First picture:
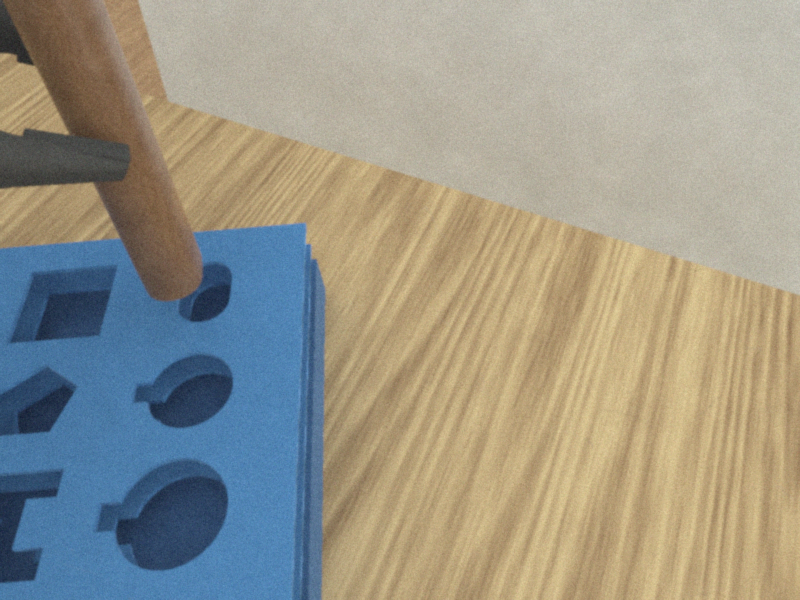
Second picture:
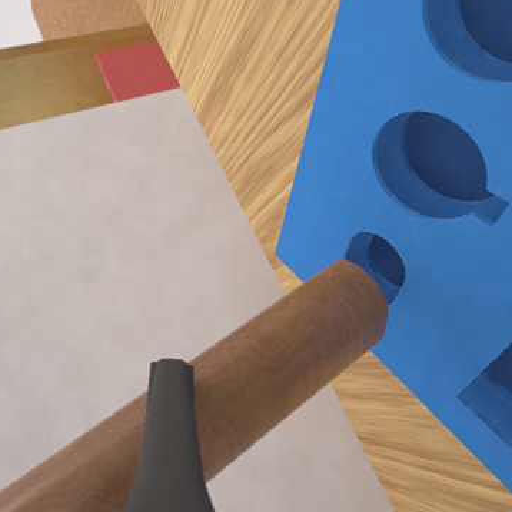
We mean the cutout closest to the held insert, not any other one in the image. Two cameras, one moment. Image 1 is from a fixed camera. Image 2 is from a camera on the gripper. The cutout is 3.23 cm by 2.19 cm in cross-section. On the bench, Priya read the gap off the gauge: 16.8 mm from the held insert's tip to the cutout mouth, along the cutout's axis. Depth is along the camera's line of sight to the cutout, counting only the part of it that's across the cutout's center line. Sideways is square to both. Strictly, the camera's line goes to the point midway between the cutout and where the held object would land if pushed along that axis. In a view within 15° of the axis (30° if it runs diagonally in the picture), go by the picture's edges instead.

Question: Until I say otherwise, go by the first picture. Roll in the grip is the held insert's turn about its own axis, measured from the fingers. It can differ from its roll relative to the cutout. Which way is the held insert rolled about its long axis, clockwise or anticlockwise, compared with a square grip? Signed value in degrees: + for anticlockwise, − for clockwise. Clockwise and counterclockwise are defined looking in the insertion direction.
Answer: -3

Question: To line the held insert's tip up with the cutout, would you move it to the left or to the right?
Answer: right

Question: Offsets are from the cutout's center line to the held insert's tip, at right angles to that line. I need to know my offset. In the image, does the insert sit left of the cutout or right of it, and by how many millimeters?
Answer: Left of it, 7.4 mm

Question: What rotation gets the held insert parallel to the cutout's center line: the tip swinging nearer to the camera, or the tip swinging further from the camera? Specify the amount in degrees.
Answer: further, 6°

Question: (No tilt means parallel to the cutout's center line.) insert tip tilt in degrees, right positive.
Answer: -3

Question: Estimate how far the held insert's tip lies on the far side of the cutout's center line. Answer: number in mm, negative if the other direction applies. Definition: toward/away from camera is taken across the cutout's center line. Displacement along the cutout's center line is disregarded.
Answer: -0.1

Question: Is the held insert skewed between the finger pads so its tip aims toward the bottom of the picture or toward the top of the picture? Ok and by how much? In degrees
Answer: down, 19°

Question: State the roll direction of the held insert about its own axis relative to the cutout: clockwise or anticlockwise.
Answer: anticlockwise

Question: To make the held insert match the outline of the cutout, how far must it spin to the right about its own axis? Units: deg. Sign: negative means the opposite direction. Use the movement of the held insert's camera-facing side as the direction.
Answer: -9
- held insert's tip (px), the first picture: (174, 272)
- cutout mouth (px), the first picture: (204, 290)
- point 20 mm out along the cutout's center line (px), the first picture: (189, 259)
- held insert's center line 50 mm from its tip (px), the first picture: (128, 166)
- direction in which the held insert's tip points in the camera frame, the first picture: [0.07, 0.69, 0.72]
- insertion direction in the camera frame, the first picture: [0.05, 0.61, 0.79]
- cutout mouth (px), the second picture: (370, 270)
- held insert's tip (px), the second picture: (356, 301)
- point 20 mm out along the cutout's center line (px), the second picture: (330, 296)
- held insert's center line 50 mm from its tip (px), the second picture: (230, 395)
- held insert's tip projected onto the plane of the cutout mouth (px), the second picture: (390, 278)
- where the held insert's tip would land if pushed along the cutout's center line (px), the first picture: (188, 298)
